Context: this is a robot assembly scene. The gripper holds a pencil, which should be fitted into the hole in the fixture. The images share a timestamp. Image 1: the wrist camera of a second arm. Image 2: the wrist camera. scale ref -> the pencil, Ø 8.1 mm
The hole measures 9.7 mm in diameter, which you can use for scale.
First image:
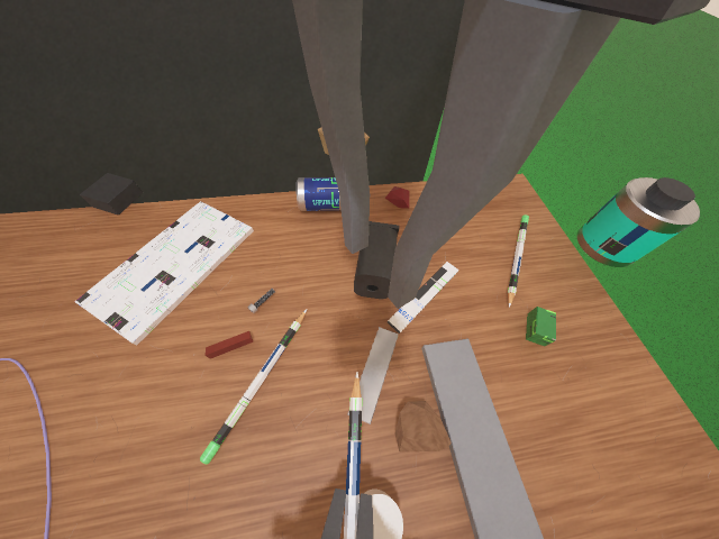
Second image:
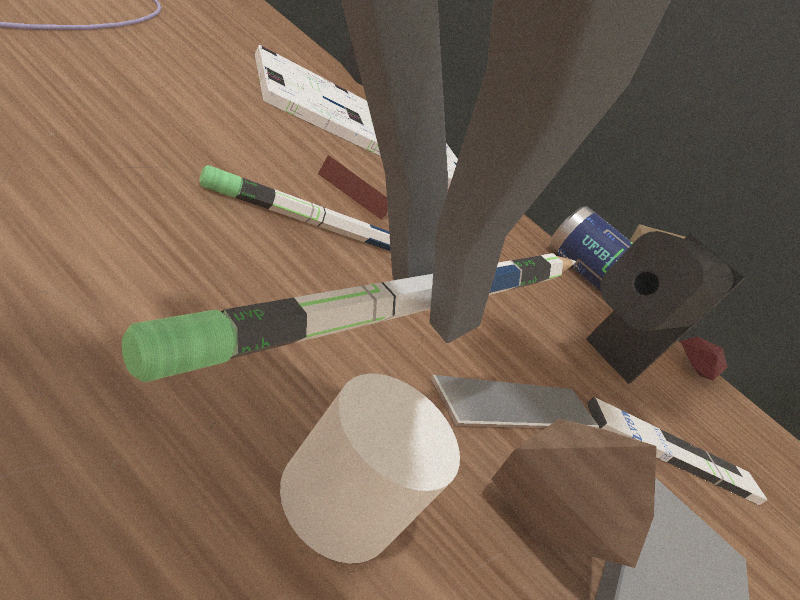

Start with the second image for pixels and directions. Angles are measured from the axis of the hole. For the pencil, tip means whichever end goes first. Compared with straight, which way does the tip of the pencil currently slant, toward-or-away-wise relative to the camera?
Away from the camera
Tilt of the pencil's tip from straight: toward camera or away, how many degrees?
Away, 2°
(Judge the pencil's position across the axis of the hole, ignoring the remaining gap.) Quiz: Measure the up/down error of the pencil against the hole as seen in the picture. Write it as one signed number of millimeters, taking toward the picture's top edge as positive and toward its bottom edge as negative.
+4.9 mm
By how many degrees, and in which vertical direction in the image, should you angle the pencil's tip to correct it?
8° down
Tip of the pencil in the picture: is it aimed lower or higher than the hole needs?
higher
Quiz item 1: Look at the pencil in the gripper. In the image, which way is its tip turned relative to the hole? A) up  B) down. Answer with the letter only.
A
